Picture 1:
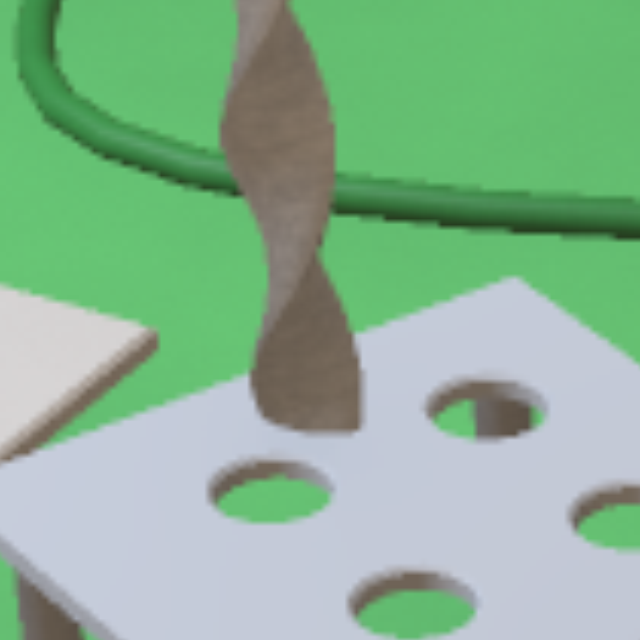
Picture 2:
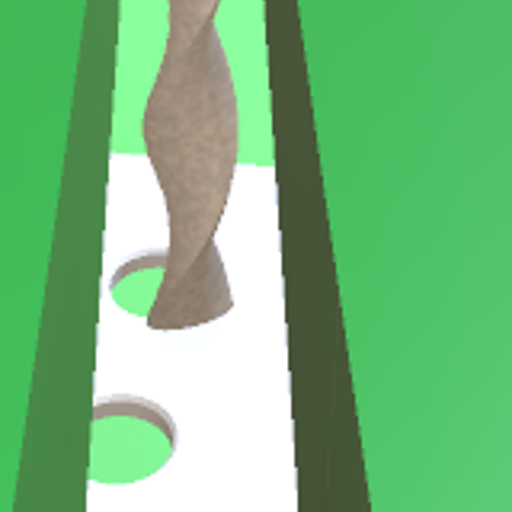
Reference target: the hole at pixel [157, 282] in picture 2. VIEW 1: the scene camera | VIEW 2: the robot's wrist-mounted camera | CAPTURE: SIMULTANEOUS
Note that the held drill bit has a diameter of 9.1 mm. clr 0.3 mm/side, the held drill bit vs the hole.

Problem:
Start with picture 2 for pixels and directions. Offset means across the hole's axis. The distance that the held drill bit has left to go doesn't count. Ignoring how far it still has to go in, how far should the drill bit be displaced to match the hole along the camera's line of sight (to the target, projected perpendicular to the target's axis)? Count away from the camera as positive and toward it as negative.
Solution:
+7 mm

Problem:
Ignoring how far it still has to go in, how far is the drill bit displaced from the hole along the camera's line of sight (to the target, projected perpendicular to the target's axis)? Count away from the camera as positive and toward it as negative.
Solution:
-7 mm

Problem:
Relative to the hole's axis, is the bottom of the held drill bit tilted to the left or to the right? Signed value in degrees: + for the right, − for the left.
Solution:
0

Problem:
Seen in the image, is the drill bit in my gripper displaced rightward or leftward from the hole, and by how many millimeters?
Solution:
Rightward, 3 mm

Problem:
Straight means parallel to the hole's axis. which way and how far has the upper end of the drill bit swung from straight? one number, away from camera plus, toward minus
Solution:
+2°
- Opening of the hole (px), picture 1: [273, 488]
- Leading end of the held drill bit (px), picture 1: [310, 419]
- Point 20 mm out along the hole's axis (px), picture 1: [254, 270]
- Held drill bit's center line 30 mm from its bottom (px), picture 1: [272, 94]
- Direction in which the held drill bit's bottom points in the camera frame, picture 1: [0.00, 0.80, 0.61]
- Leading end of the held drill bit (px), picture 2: [190, 312]
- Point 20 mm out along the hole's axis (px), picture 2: [156, 108]
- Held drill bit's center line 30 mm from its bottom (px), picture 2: [190, 29]
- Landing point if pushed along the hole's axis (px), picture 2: [190, 330]
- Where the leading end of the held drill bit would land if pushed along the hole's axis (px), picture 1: [312, 440]

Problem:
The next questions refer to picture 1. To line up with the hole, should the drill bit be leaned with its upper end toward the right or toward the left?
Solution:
Its upper end should be leaned toward the right.
